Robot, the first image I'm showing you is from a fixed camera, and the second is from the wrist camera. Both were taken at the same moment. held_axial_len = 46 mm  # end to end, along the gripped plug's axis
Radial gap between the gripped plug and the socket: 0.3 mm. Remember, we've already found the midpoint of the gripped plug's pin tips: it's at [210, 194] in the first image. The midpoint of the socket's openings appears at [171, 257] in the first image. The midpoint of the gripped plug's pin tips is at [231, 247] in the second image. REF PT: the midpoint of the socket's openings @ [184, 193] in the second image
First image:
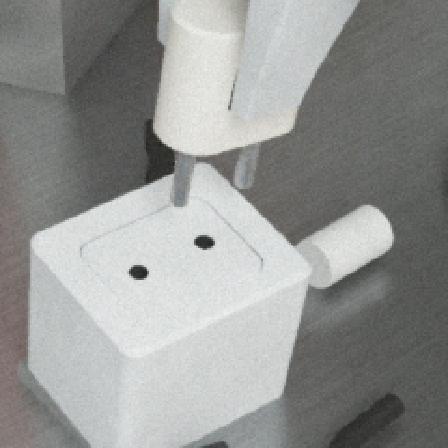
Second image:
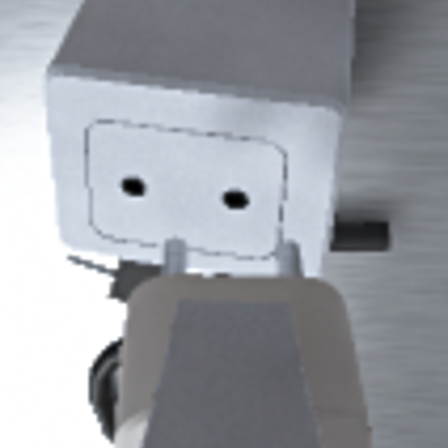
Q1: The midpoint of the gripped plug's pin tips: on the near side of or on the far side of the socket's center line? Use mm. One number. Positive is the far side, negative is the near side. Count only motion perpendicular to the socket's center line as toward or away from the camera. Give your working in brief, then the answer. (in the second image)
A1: The second image: tip at [231, 247], socket at [184, 193]
The first image: tip at [210, 194], socket at [171, 257]
Let g be the gap along the axis, d the offset away from the second image's camera, and s the offset to the right in the second image
s ≈ 10.3 mm
In the second image it looks 6.9 mm out along the axis: 0.68 g + 0.74 d - 0.03 s = 6.9
In the first image it looks 15.4 mm out along the axis: 0.7 g - 0.6 d + 0.39 s = 15.4
Solving: g = 13.8 mm, d = -2.9 mm
Final answer: -2.9
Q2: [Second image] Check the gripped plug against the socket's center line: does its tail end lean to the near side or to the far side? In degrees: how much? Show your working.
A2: Tip at [231, 247]
10 mm back along its center line: [233, 285]
If it were straight, that would be at [223, 289]
The difference has a component of 5.9 px to the near side
At about 4.15 px/mm, that's 5.9 / 4.15 = 1.4 mm
Its tail end leans asin(1.4 / 10) = 8° that way, so its tip points to the far side
Final answer: Near side, 8 deg
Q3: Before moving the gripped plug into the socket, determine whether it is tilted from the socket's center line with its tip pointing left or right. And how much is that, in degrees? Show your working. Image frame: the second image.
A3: Tip at [231, 247]
10 mm back along its center line: [233, 285]
If it were straight, that would be at [223, 289]
The difference has a component of 8.8 px right
At about 6.15 px/mm, that's 8.8 / 6.15 = 1.4 mm
Its tail end leans asin(1.4 / 10) = 8° that way, so its tip points left
Final answer: Left, 8 deg
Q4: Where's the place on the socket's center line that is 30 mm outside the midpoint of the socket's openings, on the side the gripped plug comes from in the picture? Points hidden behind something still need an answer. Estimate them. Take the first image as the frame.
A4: [184, 161]
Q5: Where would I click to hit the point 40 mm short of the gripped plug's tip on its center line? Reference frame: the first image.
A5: [241, 34]
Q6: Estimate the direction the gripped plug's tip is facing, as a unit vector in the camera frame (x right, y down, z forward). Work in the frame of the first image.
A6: [-0.10, 0.74, 0.67]
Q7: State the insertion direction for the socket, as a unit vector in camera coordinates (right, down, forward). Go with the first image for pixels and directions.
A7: [-0.03, 0.60, 0.80]
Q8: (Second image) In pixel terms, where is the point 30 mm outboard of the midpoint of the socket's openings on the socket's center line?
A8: [152, 314]
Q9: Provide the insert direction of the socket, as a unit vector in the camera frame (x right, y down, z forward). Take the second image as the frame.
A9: [0.10, -0.50, 0.86]
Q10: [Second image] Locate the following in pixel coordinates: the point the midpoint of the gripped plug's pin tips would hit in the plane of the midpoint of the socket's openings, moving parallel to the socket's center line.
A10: [241, 194]
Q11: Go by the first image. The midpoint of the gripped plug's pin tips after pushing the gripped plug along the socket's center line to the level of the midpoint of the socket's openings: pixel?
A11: [204, 236]
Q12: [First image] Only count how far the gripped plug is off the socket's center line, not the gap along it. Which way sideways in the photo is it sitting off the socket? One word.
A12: right
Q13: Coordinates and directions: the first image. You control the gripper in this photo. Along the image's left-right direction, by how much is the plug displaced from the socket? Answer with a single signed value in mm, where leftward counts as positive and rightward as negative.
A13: -6.9 mm
